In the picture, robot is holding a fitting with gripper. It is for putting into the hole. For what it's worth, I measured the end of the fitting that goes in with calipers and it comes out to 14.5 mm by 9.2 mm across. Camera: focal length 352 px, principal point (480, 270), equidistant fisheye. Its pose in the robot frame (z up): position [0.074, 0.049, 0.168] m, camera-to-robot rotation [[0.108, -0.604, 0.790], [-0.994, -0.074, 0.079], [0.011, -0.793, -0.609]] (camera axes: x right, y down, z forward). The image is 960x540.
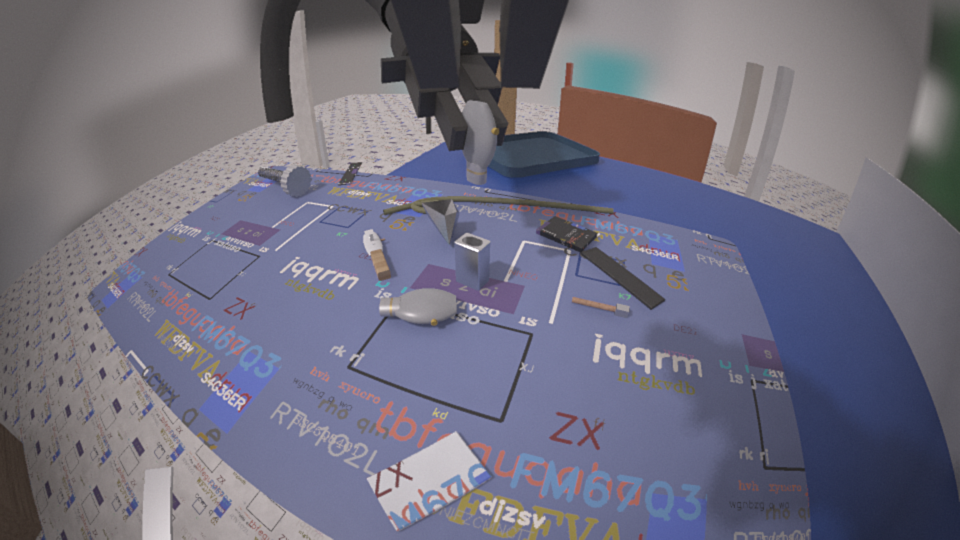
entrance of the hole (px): (472, 241)
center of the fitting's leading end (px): (476, 181)
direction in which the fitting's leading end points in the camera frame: [-0.01, 0.79, 0.61]
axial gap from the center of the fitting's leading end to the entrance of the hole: 43.7 mm
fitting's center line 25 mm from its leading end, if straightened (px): (476, 143)
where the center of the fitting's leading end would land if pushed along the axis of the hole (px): (476, 238)
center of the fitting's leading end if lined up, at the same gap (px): (472, 183)
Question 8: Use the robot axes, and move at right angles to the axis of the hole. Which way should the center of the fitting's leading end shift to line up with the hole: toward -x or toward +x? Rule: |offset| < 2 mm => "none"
-x
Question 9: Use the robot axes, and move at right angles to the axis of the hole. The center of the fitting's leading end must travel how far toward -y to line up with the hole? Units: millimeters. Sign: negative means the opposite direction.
-2.2
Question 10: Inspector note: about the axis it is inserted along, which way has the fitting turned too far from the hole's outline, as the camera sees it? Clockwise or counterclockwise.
clockwise
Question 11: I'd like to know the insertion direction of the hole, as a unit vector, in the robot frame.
[0.00, 0.00, -1.00]
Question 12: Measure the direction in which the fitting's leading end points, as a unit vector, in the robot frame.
[0.00, 0.00, -1.00]
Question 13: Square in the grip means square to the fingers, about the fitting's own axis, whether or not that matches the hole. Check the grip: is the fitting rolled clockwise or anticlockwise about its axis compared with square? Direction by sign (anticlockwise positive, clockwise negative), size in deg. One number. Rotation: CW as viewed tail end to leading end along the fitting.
+19.8
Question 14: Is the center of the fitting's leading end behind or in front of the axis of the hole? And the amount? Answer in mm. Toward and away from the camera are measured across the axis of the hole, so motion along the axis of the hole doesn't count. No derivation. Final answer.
behind, 3.8 mm
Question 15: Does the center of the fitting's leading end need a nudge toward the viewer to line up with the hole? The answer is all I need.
yes
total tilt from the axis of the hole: 0.0°
